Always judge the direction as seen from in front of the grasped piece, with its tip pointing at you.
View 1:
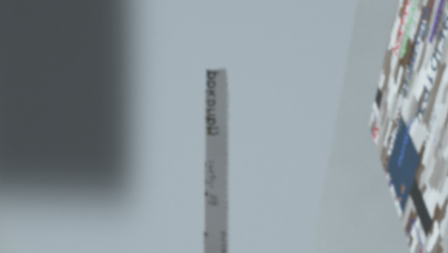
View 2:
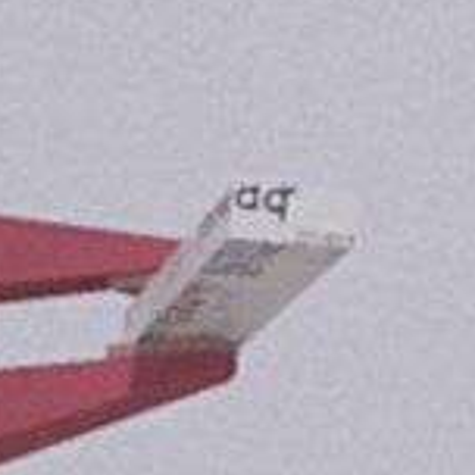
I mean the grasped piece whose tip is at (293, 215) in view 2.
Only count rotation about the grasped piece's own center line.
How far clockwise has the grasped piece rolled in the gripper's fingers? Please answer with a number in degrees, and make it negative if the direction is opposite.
+4

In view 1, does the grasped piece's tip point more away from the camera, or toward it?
Away
